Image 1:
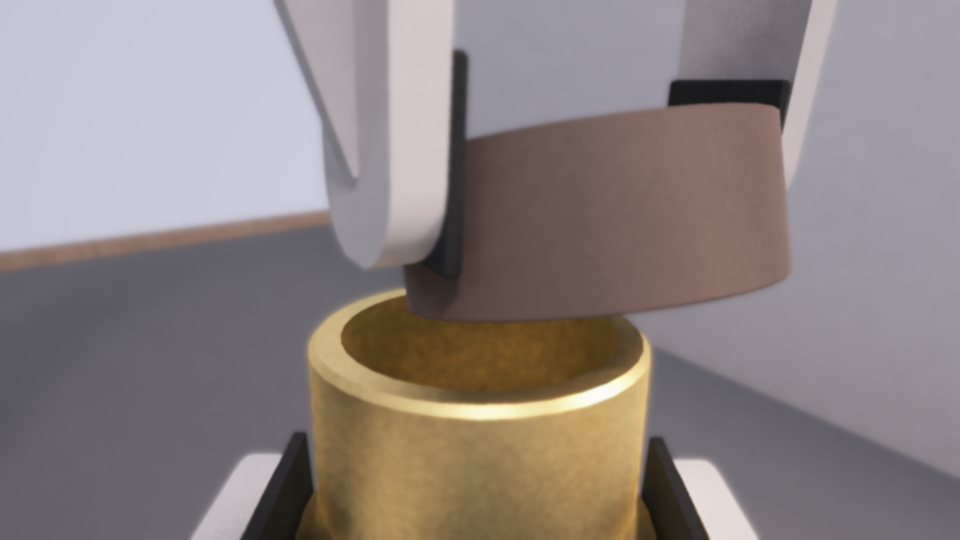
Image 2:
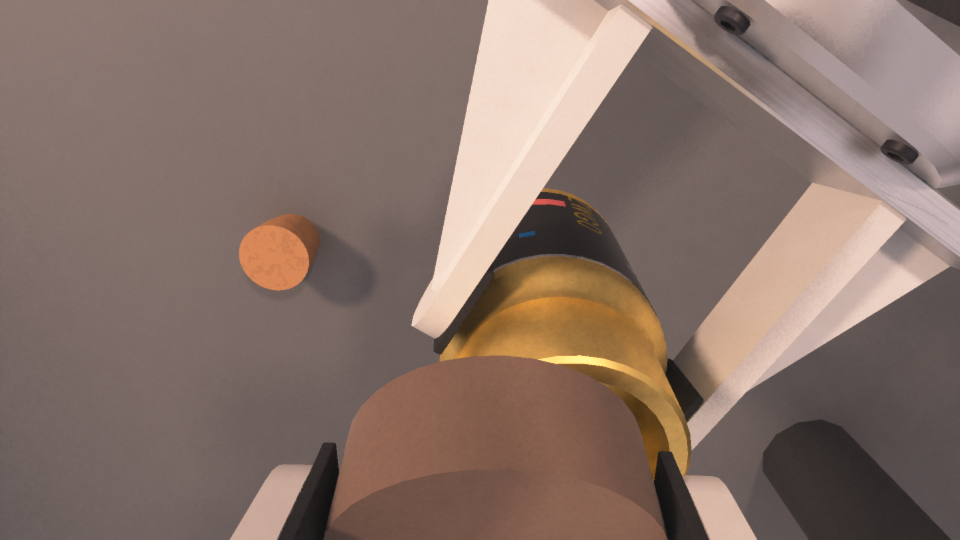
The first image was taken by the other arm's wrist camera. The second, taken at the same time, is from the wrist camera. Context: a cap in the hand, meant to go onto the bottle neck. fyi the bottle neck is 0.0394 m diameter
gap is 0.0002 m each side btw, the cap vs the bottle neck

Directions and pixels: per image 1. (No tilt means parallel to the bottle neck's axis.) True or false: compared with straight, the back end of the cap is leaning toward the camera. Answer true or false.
false
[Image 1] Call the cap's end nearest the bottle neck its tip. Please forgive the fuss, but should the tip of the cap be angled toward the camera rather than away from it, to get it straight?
No
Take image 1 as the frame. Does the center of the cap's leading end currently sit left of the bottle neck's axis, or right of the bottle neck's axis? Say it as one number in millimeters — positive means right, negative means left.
12.6
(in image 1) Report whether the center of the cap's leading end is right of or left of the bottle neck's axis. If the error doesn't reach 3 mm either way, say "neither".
right
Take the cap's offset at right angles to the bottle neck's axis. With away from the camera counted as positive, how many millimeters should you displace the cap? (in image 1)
-2.8 mm
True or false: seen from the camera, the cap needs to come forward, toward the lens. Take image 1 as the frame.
True
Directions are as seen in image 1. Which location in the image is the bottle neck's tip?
(479, 327)
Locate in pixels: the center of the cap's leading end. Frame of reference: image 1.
(587, 285)
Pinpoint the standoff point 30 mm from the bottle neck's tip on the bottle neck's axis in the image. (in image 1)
(483, 59)
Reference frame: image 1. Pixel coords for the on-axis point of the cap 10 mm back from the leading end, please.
(578, 201)
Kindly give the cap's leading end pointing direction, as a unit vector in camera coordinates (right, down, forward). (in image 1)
[0.12, 0.99, 0.08]
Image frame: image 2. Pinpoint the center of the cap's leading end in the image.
(493, 456)
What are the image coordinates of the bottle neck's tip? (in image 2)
(566, 463)
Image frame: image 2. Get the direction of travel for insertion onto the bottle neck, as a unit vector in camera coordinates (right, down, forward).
[0.03, -0.41, 0.91]
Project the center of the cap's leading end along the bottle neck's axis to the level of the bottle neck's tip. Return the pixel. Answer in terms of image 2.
(494, 433)
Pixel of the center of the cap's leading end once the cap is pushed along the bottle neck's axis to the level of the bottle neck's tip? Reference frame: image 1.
(585, 324)
